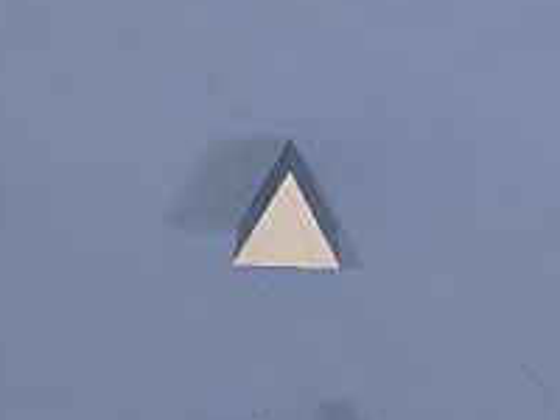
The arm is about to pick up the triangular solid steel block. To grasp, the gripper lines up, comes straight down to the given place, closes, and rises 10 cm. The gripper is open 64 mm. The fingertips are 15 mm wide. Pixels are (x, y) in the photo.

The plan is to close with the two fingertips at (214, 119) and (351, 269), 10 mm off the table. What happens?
It's held firmly, and lifts cleanly.
